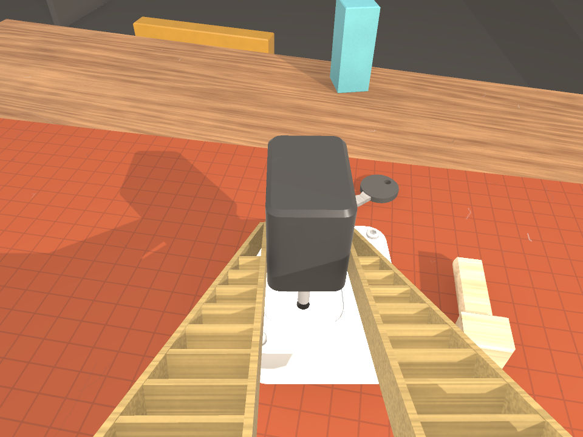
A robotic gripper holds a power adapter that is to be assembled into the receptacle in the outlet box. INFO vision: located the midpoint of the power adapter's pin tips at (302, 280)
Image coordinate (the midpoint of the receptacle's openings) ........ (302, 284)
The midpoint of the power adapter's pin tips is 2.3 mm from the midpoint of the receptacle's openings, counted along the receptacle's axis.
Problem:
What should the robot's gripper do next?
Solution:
It's lined up and straight, so push it straight in.
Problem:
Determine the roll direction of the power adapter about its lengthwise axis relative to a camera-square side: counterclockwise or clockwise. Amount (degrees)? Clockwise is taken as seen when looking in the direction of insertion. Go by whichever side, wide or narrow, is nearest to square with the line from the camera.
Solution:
Counterclockwise, 5°
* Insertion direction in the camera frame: [-0.02, 0.72, 0.69]
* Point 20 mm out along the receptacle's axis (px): (304, 249)
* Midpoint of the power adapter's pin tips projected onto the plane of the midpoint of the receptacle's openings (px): (302, 284)
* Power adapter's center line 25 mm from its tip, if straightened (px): (305, 235)
